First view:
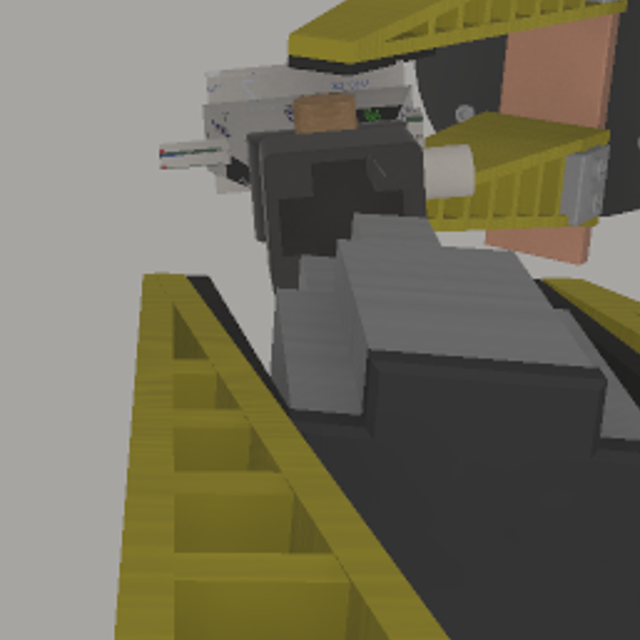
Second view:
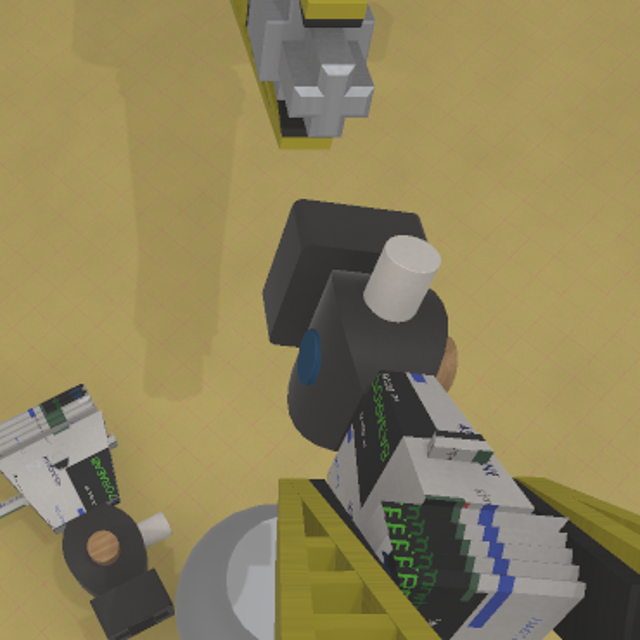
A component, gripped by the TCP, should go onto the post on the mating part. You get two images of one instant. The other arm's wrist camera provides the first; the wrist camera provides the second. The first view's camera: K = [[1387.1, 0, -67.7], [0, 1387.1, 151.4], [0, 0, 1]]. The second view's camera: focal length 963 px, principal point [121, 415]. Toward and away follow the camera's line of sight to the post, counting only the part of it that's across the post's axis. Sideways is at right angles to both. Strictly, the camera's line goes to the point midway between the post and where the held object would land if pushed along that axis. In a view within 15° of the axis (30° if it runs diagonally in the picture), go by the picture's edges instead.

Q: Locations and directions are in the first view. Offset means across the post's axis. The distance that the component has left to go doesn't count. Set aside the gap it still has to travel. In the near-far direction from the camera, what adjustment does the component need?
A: Move it nearer the camera.
